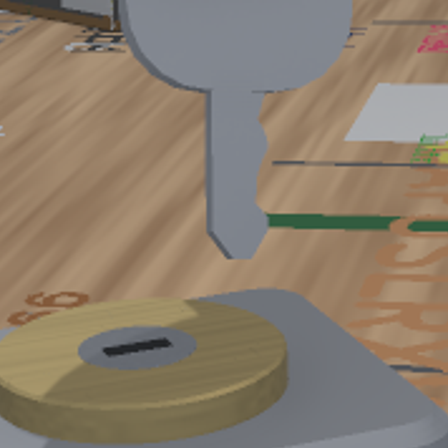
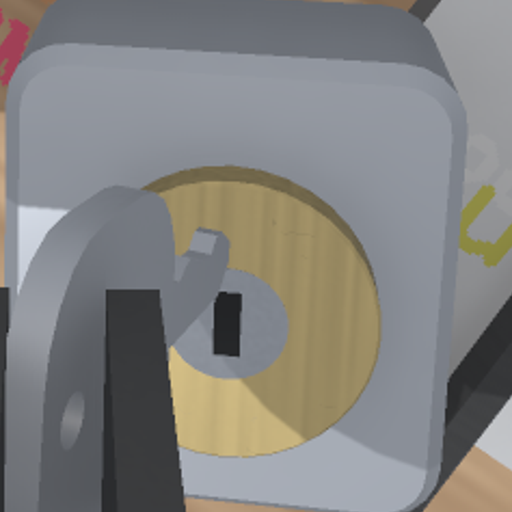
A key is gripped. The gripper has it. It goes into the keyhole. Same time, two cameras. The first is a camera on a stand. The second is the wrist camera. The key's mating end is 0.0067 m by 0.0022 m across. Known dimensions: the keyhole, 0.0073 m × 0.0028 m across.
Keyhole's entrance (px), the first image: (137, 347)
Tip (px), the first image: (239, 259)
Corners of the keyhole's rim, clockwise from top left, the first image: (100, 348), (166, 337), (174, 346), (108, 357)
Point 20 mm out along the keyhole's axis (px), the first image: (126, 166)
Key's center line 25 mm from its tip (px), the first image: (236, 27)
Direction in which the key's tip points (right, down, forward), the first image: [0.01, 1.00, -0.03]
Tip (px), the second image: (218, 249)
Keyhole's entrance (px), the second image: (227, 324)
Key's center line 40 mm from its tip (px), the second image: (43, 422)
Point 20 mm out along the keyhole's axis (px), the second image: (224, 442)
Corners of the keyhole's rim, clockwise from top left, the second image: (214, 290), (242, 293), (239, 357), (212, 354)
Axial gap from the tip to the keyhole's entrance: 7.6 mm
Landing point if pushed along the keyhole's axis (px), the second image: (219, 214)
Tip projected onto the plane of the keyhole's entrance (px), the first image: (242, 325)
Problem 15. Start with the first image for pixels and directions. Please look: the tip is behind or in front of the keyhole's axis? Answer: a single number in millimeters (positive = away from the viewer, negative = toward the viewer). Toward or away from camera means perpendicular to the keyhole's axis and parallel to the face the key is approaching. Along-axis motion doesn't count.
4.9
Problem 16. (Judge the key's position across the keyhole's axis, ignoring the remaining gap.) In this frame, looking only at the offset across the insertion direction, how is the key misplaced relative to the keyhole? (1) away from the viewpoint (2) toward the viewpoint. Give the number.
1
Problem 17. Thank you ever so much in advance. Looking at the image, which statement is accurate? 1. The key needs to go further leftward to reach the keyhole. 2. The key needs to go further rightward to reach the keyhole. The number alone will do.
1
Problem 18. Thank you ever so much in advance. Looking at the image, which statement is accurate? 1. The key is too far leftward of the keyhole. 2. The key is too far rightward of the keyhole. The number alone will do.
2
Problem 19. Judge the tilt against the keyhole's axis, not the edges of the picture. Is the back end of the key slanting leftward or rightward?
It slants rightward.
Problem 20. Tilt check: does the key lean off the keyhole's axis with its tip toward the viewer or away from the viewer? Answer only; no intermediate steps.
Toward
